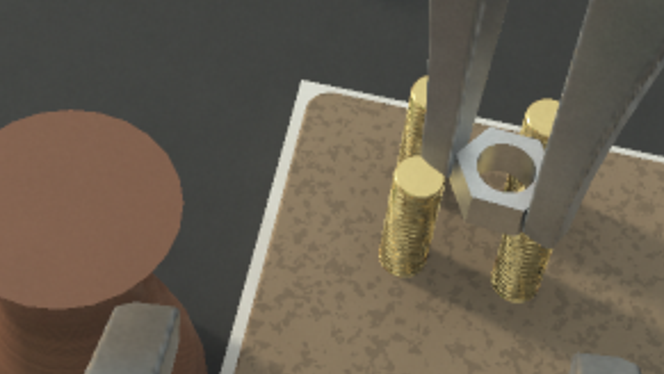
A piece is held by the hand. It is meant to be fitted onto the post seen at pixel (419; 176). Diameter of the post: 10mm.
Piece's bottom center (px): (498, 195)
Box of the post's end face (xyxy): [394, 155, 445, 197]
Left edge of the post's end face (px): (395, 169)
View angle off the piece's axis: 36°
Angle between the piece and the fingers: 1°
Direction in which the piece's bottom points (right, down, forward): [-0.07, 0.69, 0.72]
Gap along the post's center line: 6.1 mm
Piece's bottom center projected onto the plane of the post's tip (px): (493, 213)
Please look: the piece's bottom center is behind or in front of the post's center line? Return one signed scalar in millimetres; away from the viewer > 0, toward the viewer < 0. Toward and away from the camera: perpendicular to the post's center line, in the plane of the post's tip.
-4.0
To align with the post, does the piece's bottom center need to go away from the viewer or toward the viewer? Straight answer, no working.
Away
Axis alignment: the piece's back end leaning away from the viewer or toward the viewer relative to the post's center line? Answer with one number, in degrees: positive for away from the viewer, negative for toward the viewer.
0
